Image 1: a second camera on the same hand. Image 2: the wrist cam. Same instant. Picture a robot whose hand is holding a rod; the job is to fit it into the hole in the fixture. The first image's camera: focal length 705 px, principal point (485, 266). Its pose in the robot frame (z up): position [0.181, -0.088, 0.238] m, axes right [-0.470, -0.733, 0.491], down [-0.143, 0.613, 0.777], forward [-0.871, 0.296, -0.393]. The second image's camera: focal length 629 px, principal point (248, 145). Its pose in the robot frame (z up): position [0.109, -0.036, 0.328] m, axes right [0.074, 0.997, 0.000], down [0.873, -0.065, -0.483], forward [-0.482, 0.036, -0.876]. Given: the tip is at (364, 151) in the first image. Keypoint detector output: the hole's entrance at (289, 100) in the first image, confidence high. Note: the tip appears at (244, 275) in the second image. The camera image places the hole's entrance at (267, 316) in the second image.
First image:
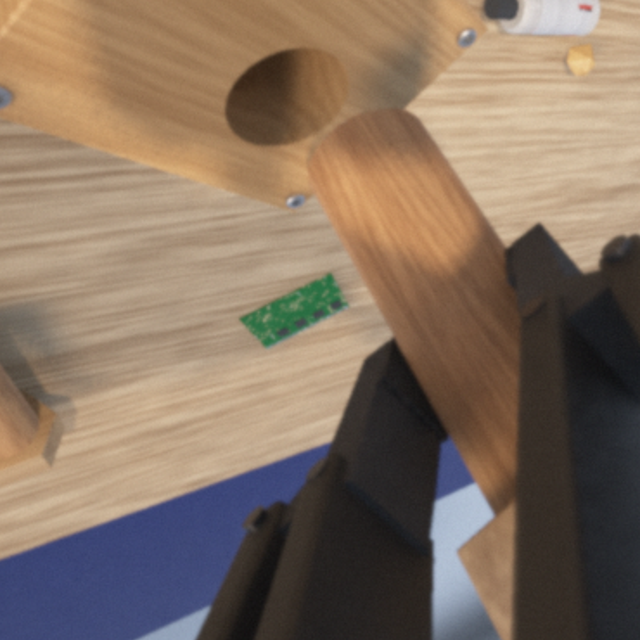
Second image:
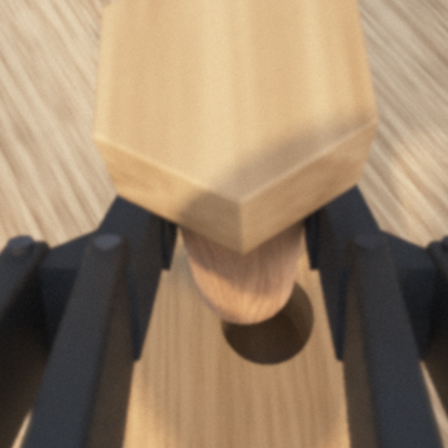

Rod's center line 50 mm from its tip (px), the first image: (465, 314)
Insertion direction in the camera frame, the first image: [-0.49, -0.78, 0.39]
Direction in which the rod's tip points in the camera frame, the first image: [-0.50, -0.77, 0.39]
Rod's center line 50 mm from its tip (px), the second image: (241, 213)
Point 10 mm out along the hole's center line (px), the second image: (267, 308)
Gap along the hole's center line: 21.0 mm
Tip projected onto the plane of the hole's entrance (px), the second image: (245, 293)
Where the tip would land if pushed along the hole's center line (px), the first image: (330, 93)

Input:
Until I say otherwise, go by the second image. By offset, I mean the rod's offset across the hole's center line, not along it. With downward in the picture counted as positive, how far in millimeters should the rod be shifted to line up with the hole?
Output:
+7.8 mm

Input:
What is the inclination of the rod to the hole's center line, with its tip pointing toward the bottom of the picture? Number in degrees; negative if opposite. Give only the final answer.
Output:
0
